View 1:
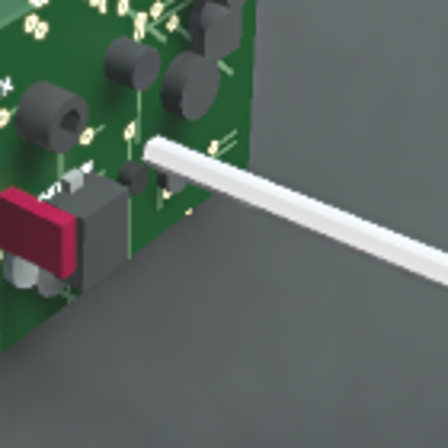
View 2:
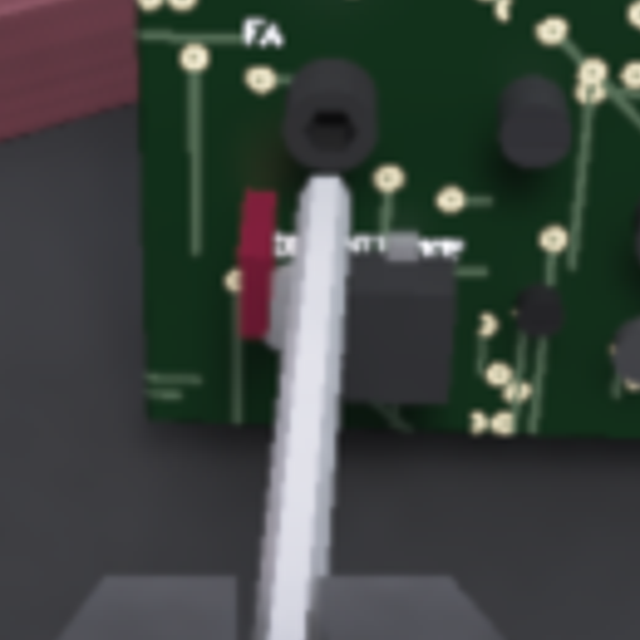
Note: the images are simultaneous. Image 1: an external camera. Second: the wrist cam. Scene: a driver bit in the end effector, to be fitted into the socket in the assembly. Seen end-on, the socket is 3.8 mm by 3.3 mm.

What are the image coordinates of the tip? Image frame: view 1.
[151, 150]
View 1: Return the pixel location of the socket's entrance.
[69, 125]
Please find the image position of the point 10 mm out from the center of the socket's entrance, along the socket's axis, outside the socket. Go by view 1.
[144, 158]
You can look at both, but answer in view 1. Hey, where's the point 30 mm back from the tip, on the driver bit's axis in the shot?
[405, 255]
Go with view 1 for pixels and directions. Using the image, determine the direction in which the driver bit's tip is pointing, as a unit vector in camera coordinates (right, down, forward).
[-0.77, -0.27, 0.59]
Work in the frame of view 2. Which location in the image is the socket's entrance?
[330, 131]
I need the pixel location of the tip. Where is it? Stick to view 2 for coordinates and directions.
[325, 195]
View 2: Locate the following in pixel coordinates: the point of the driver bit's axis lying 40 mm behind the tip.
[291, 603]
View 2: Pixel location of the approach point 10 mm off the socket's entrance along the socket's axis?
[327, 207]
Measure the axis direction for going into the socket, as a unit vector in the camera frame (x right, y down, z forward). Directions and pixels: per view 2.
[0.06, -0.58, 0.82]
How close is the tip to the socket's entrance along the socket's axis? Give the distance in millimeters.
10.9 mm
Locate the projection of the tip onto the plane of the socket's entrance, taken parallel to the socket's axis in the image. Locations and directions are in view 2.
[329, 113]
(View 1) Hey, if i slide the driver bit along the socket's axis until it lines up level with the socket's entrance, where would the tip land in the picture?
[68, 113]
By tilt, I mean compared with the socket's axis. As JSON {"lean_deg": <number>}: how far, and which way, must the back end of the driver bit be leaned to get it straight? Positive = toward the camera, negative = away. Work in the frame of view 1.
{"lean_deg": -2}
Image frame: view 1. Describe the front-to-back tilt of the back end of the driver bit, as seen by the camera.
Leaning toward the camera
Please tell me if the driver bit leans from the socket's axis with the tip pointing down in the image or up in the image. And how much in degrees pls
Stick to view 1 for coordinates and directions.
Down, 1°
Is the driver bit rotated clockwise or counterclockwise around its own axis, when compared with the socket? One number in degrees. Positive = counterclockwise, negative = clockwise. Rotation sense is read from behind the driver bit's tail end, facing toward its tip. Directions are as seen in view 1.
0
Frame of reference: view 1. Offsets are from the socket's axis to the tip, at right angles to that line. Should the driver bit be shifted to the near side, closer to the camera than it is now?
No
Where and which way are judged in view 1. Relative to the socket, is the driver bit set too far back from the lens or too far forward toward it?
Too far forward toward the lens, 1.0 mm.
